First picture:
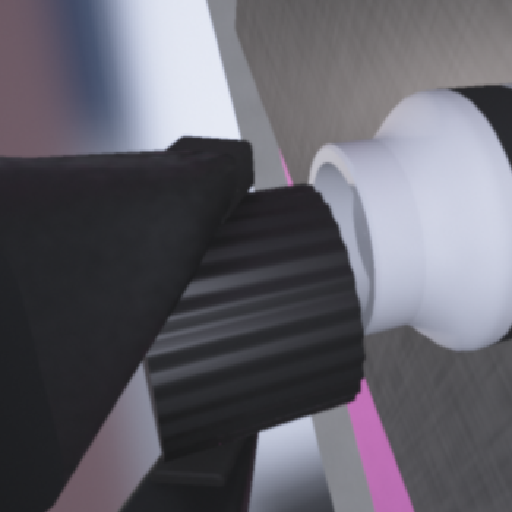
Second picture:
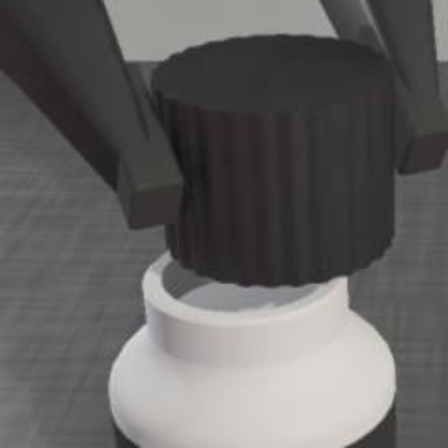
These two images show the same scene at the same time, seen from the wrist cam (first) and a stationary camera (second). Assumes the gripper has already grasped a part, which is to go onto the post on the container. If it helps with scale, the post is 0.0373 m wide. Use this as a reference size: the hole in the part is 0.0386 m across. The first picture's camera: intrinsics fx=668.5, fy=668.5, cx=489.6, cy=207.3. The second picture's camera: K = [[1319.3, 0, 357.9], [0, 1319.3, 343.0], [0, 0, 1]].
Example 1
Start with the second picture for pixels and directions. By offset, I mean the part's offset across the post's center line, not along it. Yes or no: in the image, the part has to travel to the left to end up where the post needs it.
Yes

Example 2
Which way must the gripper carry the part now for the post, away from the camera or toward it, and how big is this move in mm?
Toward the camera, 5.9 mm.
